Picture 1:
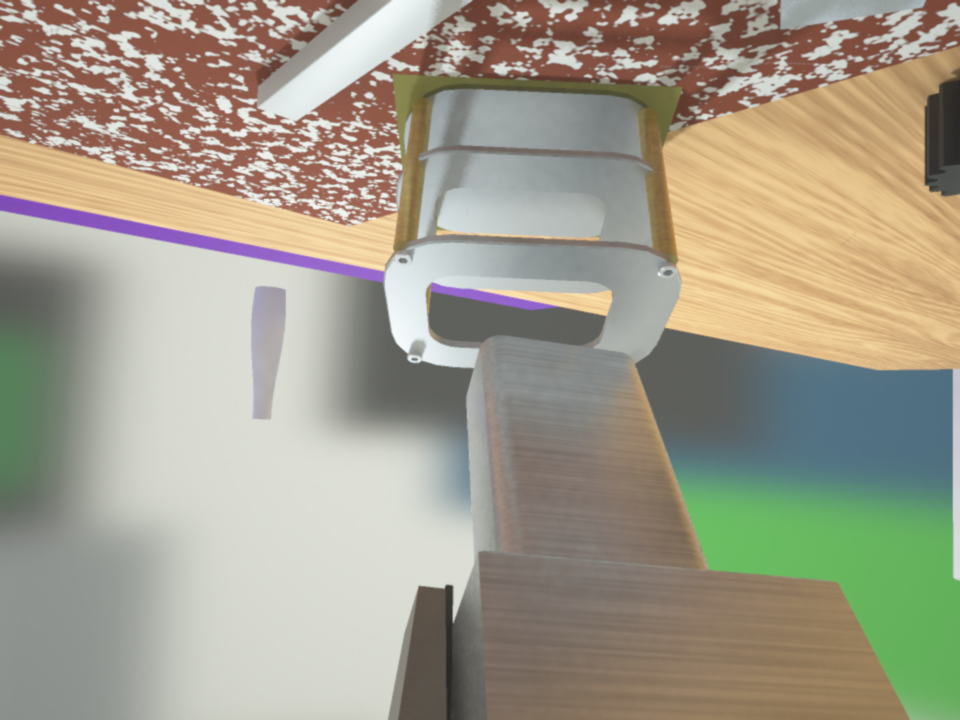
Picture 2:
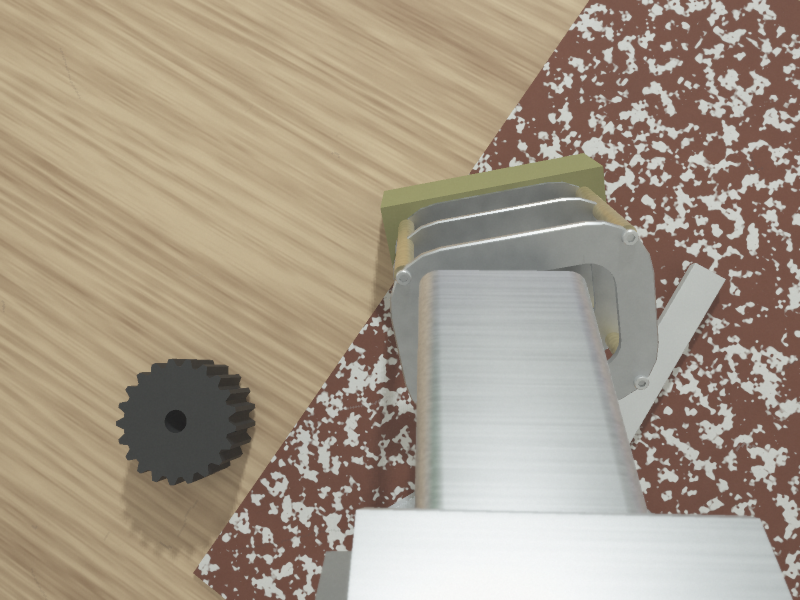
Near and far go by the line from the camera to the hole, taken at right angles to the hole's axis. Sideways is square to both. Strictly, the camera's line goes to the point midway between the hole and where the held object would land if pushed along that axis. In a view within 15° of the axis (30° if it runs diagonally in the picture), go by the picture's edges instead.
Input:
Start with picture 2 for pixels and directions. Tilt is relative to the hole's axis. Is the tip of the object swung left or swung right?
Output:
It's swung right.

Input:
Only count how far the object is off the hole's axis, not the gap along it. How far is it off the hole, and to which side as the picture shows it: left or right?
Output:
6.6 mm to the left

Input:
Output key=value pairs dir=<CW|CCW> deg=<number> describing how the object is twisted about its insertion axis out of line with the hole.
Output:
dir=CW deg=11

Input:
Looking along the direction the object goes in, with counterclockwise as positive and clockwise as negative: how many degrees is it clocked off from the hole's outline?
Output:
-11°

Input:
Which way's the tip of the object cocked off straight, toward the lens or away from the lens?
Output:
Toward

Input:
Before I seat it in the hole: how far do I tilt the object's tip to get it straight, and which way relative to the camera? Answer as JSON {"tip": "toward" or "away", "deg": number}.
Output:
{"tip": "away", "deg": 19}

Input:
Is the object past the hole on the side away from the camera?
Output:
No

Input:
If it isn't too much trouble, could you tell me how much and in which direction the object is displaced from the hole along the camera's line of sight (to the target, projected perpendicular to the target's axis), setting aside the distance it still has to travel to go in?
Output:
12.5 mm toward the camera
